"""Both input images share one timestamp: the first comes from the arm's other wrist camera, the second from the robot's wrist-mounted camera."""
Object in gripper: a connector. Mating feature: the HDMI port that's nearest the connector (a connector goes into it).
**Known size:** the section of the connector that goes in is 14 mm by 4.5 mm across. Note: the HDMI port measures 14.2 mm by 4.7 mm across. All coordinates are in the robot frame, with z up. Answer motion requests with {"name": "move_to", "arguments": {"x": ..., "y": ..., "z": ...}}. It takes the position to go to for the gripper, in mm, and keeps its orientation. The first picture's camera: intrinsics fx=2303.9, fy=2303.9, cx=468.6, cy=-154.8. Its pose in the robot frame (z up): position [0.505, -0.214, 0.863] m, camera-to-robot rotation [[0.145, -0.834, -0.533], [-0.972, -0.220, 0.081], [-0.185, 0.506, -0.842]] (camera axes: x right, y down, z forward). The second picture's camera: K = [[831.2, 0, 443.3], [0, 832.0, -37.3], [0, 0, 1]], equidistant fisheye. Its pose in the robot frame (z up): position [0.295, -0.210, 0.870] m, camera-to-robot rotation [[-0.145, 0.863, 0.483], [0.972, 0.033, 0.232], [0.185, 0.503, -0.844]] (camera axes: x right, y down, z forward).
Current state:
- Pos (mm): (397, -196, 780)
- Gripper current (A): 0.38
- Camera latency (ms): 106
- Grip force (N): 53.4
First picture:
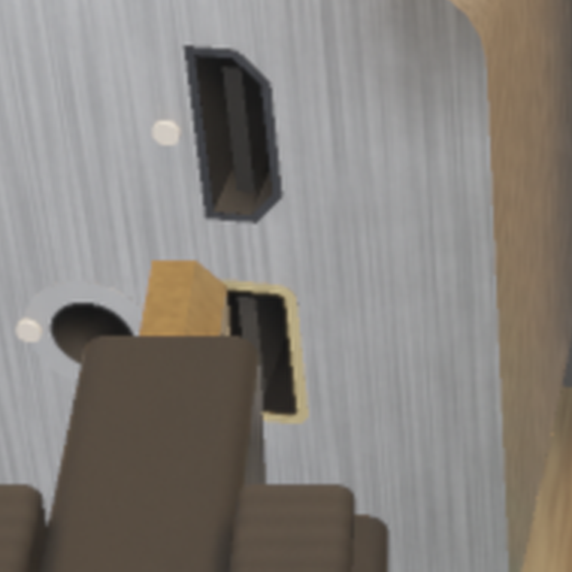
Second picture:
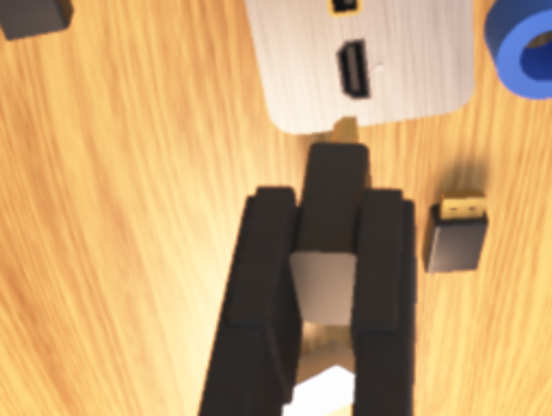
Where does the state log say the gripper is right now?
(397, -196, 780)
